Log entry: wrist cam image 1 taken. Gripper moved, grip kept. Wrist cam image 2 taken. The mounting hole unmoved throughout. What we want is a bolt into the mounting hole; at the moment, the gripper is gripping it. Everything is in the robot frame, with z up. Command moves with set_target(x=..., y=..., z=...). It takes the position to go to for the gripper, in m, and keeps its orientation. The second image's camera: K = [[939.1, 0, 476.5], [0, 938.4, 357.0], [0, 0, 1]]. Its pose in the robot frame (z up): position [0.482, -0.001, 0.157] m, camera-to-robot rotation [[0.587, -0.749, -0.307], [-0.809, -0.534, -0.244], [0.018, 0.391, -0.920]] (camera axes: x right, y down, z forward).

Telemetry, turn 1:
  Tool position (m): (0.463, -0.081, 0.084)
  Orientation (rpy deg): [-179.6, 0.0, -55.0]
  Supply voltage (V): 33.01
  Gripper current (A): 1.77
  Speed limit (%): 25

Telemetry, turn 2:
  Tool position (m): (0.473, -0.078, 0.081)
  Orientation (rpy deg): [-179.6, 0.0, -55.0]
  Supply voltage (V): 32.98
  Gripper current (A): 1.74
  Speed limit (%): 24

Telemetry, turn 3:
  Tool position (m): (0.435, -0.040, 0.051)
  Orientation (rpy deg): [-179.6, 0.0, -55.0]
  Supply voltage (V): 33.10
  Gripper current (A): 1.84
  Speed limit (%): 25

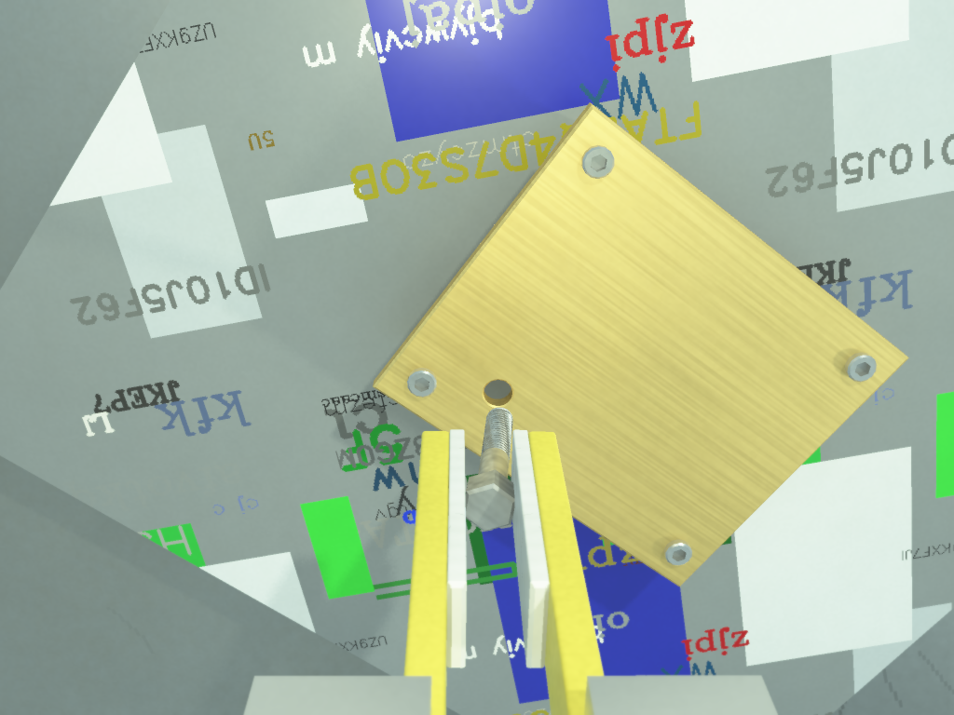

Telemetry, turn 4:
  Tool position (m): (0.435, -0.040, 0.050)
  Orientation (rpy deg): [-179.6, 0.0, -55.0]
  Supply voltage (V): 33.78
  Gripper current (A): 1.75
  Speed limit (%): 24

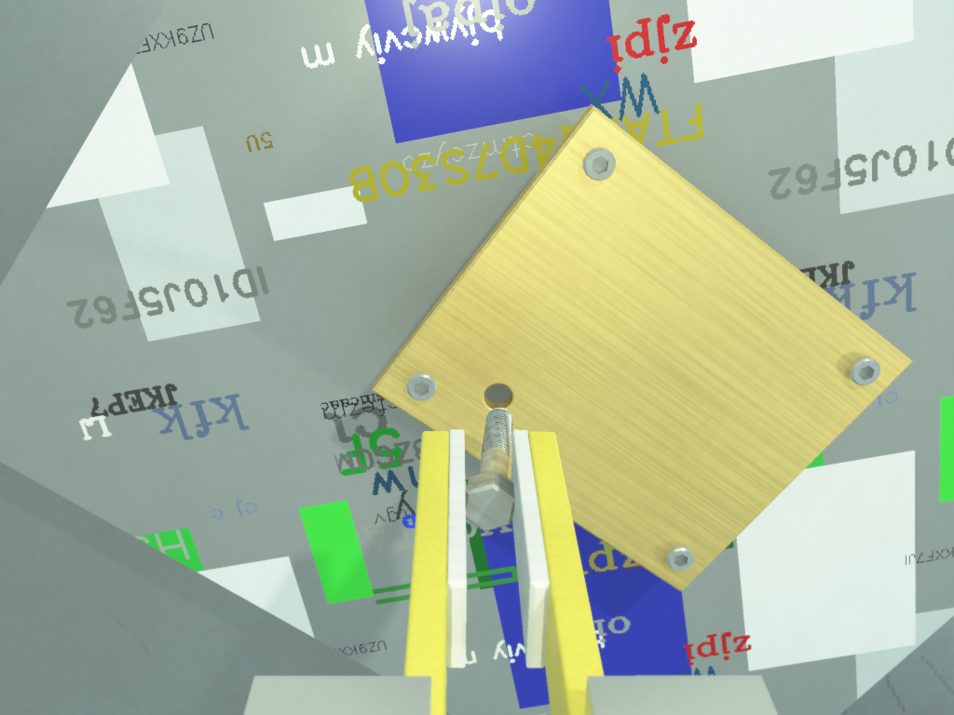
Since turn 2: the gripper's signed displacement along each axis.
(-0.038, 0.038, -0.031)
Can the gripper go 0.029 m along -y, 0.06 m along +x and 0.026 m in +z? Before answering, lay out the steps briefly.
Now at (0.435, -0.040, 0.050)
Move by (0.060, -0.029, 0.026)
x: 0.435 + 0.060 = 0.495
y: -0.040 - 0.029 = -0.069
z: 0.050 + 0.026 = 0.076
Answer: set_target(x=0.495, y=-0.069, z=0.076)
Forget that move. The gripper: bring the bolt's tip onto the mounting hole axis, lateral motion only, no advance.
set_target(x=0.435, y=-0.040, z=0.050)
